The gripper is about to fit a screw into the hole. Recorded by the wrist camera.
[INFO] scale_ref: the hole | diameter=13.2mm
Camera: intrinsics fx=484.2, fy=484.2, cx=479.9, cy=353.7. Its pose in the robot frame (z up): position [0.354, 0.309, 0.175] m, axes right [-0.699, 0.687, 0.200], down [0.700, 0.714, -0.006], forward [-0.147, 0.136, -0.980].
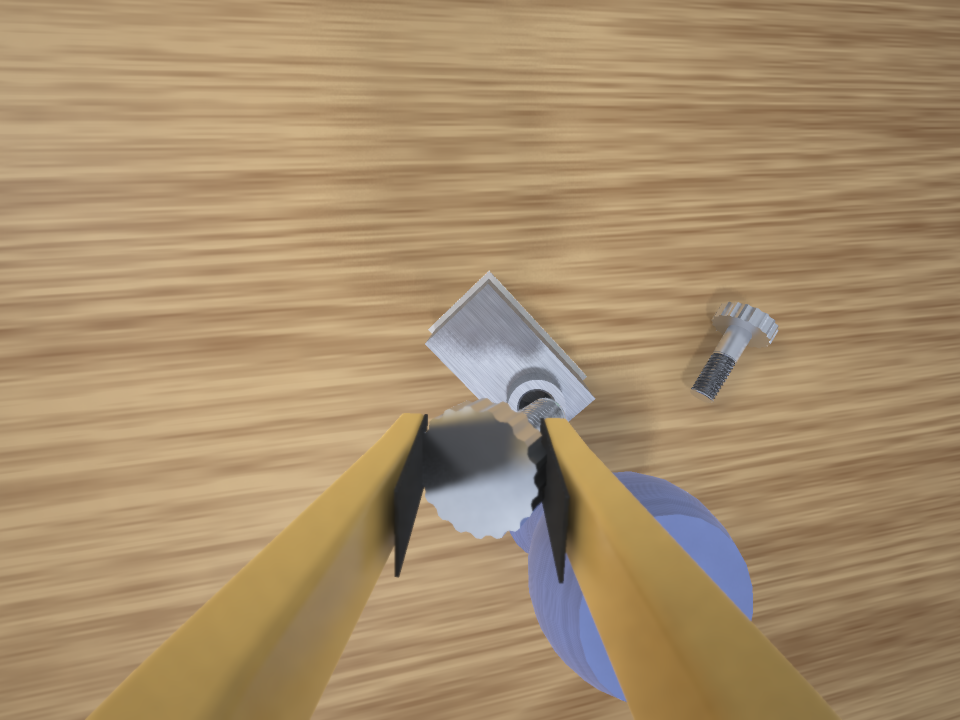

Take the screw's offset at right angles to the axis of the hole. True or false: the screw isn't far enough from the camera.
True

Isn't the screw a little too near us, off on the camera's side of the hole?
Yes

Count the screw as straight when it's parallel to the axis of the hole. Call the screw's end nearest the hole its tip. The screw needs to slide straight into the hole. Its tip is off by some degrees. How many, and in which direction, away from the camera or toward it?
11 degrees, away from the camera.

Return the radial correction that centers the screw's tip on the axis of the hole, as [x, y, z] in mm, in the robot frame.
[6.2, 8.0, -2.0]

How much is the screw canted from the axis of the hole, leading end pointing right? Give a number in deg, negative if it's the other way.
23

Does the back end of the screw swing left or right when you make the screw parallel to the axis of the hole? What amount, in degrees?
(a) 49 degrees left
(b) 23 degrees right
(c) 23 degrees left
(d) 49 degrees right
b

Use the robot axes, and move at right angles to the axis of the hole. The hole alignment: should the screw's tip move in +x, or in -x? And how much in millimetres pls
+x, 6.2 mm

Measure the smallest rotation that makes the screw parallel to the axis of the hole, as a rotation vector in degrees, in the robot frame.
[-19, -17, 6]

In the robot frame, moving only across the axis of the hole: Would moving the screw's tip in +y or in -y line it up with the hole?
+y

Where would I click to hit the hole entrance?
(536,407)

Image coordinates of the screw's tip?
(546,416)

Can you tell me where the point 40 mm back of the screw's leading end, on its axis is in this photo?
(487,462)

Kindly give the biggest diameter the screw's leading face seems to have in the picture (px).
40 px

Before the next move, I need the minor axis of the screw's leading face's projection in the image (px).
35 px

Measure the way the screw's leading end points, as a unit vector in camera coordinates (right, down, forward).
[0.45, -0.14, 0.88]

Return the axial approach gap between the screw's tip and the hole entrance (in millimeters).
39.3 mm

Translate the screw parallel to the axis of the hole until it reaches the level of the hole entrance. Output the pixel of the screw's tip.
(535,381)
